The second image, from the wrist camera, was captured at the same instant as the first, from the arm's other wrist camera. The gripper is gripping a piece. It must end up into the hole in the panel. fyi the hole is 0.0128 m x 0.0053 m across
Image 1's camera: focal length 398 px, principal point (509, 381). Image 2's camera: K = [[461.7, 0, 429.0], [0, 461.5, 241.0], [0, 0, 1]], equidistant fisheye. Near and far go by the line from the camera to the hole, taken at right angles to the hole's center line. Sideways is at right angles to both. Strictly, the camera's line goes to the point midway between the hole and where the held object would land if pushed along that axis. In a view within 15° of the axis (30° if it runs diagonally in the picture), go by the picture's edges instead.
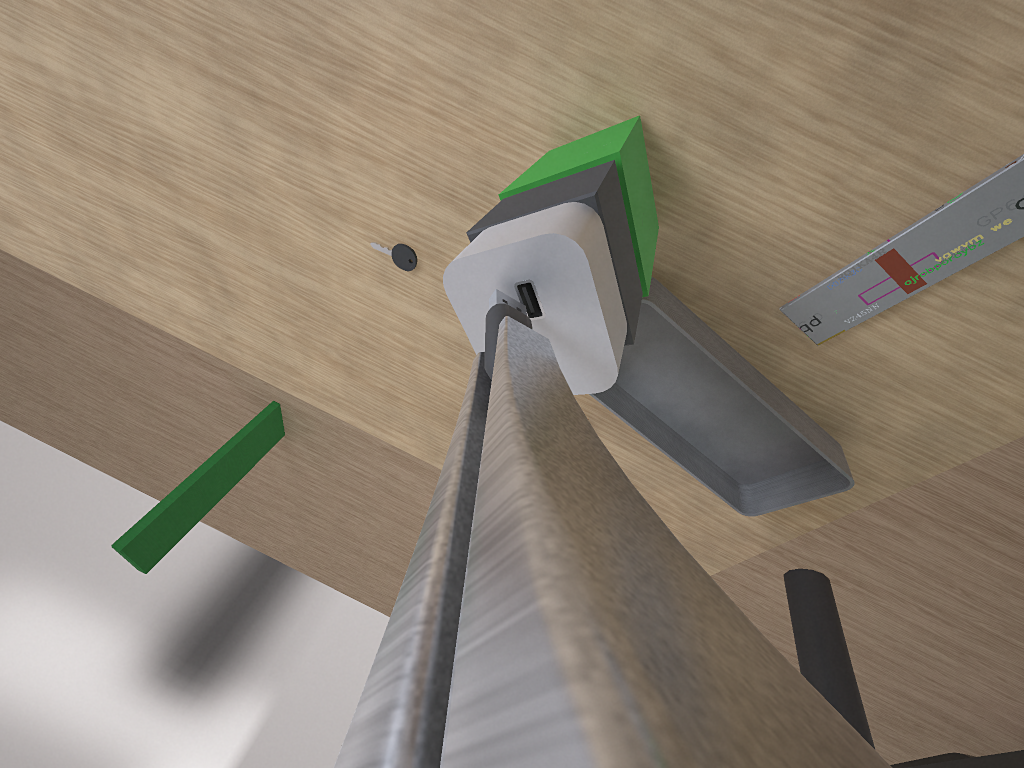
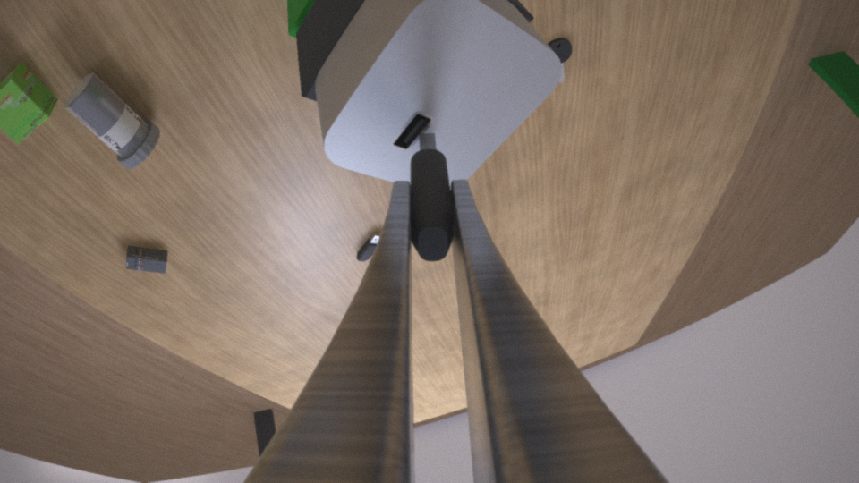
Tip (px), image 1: (507, 302)
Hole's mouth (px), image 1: (530, 300)
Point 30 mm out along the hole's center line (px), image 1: (499, 352)
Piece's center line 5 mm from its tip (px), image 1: (508, 309)
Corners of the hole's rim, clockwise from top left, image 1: (516, 285), (530, 281), (543, 315), (529, 318)
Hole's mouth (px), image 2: (411, 131)
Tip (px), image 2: (427, 151)
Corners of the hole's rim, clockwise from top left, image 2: (417, 113), (432, 119), (406, 149), (392, 144)
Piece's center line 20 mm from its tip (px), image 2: (429, 187)
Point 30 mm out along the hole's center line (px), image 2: (440, 211)
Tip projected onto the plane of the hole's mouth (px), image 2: (424, 144)
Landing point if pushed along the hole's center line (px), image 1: (510, 298)
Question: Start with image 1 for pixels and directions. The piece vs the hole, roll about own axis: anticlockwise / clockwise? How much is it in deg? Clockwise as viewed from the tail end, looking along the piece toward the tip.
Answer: Anticlockwise, 34.6°
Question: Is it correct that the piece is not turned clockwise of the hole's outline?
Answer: Yes
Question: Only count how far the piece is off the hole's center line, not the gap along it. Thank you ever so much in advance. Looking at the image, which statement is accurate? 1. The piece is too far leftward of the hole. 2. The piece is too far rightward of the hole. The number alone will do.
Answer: 1
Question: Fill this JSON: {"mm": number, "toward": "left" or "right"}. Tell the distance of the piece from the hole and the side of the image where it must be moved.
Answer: {"mm": 6.1, "toward": "right"}
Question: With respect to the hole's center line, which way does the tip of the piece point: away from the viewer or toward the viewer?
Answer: Away
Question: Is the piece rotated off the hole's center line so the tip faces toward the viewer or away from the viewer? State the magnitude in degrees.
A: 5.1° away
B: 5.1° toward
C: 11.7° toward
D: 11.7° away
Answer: D
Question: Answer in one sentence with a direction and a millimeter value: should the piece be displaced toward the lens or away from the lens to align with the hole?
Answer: It should be displaced 3.3 mm toward the lens.
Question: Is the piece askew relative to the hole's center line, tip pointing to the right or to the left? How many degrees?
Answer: Left, 17.2°
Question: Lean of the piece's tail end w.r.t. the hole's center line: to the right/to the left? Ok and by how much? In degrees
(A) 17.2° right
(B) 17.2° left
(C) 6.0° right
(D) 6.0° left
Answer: A
